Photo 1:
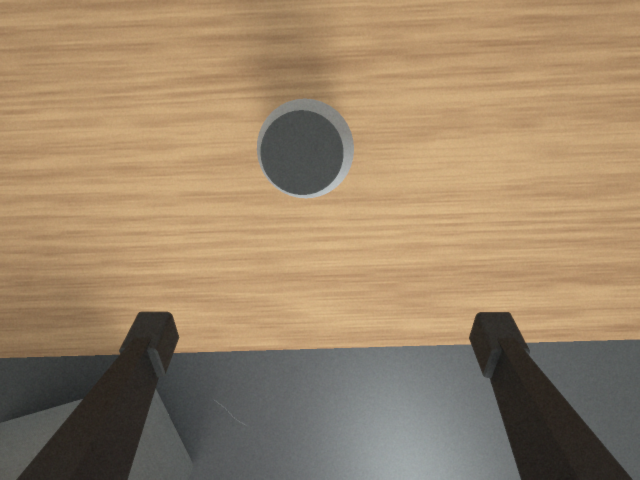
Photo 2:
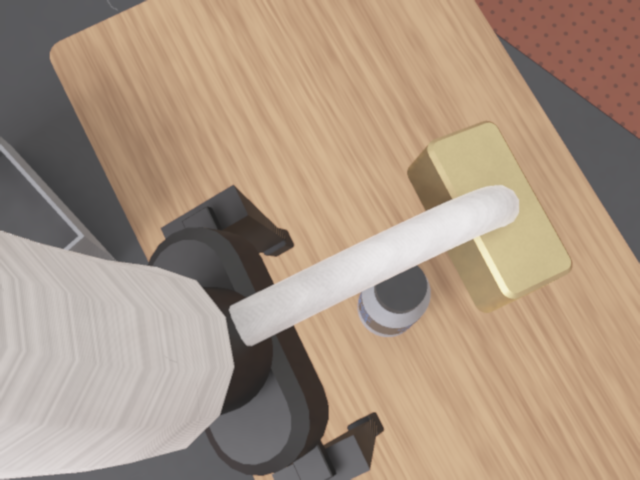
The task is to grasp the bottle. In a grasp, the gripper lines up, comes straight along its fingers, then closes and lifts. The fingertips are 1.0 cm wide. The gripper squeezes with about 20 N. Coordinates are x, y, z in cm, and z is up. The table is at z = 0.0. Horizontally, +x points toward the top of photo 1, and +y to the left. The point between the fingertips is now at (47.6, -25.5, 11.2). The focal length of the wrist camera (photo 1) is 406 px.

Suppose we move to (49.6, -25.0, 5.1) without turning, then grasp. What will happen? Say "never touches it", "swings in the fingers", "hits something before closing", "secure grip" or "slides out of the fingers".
never touches it
